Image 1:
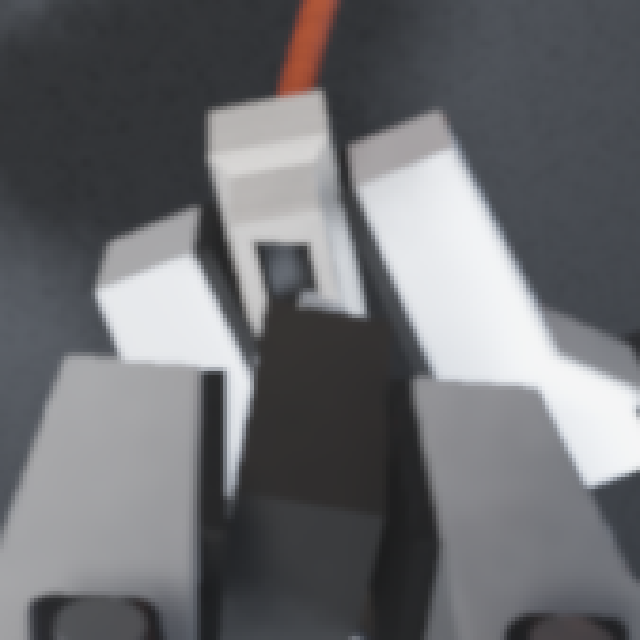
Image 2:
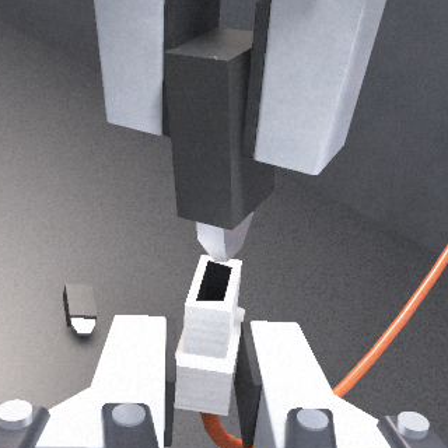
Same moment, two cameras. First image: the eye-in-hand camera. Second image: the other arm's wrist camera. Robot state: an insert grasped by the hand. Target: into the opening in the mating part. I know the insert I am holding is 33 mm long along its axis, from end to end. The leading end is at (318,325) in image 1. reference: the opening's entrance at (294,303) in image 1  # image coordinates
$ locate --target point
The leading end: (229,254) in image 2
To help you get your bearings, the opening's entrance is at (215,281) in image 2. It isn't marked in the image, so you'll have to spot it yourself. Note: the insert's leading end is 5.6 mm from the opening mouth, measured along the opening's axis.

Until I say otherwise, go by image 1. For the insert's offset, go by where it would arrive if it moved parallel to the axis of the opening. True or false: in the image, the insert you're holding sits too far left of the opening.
False
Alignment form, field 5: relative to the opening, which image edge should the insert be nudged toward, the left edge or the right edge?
Left edge
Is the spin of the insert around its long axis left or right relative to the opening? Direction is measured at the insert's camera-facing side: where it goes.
Right
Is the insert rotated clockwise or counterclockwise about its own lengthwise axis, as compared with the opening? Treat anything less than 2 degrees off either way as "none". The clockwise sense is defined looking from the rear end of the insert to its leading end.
Clockwise
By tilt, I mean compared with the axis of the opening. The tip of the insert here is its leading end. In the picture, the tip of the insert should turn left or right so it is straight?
left
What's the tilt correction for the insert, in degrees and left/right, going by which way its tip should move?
6° left
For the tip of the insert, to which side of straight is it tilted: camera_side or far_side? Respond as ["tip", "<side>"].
["tip", "camera_side"]
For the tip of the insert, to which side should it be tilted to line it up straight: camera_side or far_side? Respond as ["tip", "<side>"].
["tip", "far_side"]
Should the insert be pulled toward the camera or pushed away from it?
pushed
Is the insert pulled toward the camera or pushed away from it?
pulled
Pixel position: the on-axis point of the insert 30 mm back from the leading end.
(294,558)
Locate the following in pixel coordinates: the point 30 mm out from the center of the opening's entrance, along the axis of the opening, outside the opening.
(310,506)
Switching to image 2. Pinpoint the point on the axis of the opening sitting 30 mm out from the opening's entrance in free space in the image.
(229,109)
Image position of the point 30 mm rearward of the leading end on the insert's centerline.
(223,69)
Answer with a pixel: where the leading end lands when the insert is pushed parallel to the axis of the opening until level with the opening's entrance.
(226,281)
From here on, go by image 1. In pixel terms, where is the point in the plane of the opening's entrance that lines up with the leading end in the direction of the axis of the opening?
(315,293)
